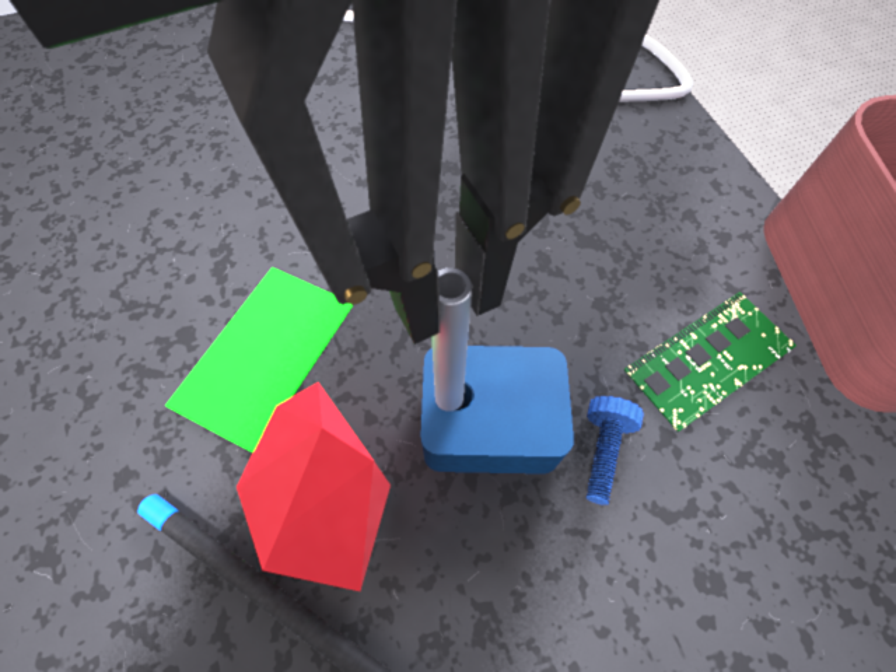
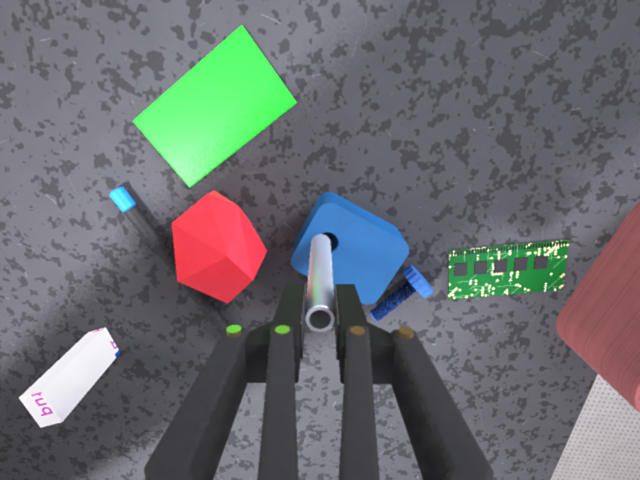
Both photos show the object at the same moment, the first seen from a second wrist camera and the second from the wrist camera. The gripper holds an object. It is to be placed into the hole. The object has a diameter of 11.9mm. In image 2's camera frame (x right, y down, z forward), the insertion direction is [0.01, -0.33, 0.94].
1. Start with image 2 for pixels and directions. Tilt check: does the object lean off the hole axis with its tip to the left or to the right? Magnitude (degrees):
0°

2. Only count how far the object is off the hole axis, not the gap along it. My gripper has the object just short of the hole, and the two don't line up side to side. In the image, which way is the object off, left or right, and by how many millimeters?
Left, 4.0 mm

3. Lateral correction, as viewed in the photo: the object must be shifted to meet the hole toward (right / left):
Right

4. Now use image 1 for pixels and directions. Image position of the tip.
(449, 397)

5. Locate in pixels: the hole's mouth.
(457, 395)

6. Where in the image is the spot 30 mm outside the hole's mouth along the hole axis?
(459, 367)

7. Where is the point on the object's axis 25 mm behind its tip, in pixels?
(449, 374)

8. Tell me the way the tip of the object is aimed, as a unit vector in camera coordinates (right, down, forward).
[0.00, 0.44, 0.90]

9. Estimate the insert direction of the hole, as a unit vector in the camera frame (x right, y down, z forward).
[0.00, 0.44, 0.90]

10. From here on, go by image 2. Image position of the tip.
(320, 243)

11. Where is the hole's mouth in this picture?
(327, 242)

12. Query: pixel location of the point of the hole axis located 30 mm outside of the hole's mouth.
(328, 261)

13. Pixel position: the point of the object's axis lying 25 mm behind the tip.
(320, 258)

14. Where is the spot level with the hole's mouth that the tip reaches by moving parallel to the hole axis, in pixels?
(320, 242)

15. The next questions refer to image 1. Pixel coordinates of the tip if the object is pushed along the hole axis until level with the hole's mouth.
(449, 398)

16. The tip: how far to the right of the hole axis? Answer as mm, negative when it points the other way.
-3.6

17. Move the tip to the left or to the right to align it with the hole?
Right
